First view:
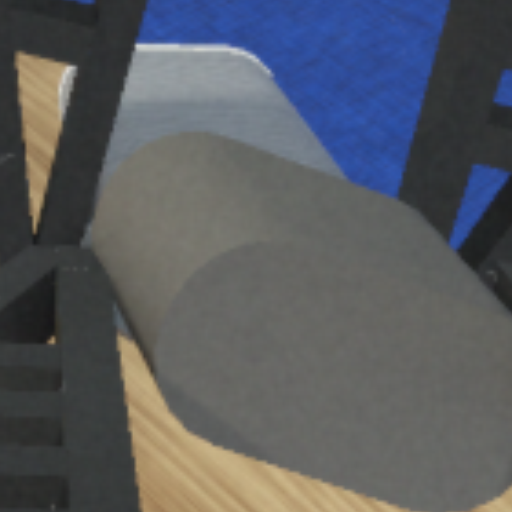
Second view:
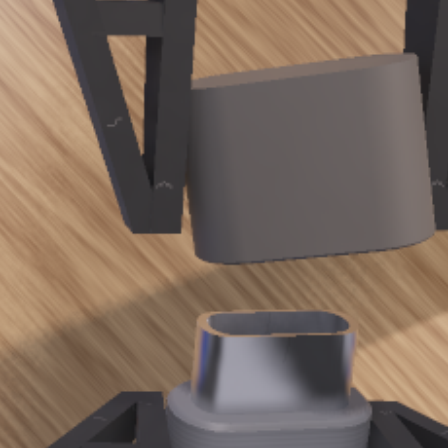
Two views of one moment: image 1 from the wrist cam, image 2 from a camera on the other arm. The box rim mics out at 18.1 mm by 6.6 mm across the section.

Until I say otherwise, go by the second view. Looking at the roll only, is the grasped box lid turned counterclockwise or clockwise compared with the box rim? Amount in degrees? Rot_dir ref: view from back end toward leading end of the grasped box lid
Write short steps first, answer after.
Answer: Across its leading end, its midline runs from (195, 254) to (434, 231)
Matched to the box rim, that would run from (199, 264) to (422, 222)
So it's rolled about 21° clockwise
Final answer: 21° clockwise

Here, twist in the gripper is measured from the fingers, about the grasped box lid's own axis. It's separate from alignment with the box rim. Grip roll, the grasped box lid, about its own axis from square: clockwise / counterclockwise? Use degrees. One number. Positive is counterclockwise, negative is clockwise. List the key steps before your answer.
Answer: Across its leading end, its midline runs from (195, 254) to (434, 231)
Square in the fingers, that would run from (200, 264) to (421, 221)
So it's rolled about 22° clockwise
Final answer: -22

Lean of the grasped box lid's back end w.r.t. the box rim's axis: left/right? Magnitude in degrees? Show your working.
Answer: Leading end at (312, 242)
10 mm back along its center line: (301, 146)
If it were straight, that would be at (323, 148)
The difference has a component of 22.6 px left
At about 10.2 px/mm, that's 22.6 / 10.2 = 2.2 mm
Its back end leans asin(2.2 / 10) = 13° that way, so its leading end points right
Final answer: 13° left

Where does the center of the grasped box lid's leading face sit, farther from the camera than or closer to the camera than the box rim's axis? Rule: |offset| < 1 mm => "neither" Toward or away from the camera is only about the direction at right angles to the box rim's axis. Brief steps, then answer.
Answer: The second view: leading end at (312, 242), box rim at (278, 322)
The first view: leading end at (269, 253), box rim at (251, 303)
Let g be the gap along the axis, d the offset away from the second view's camera, and s the offset to the right in the second view
s ≈ 2.6 mm
In the second view it looks 8.5 mm out along the axis: 0.92 g + 0.4 d = 8.5
In the first view it looks 2.3 mm across the axis (right is positive): -0.73 d - 0.69 s = 2.3
Solving: g = 11.7 mm, d = -5.6 mm
Final answer: closer

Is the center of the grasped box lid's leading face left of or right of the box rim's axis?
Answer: right
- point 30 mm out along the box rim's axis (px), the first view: (308, 443)
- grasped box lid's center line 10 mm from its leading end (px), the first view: (316, 321)
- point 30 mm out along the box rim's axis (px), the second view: (307, 54)
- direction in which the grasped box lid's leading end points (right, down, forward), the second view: [0.15, 0.98, 0.14]
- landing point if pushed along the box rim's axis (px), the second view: (300, 347)
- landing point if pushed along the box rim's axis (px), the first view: (250, 213)
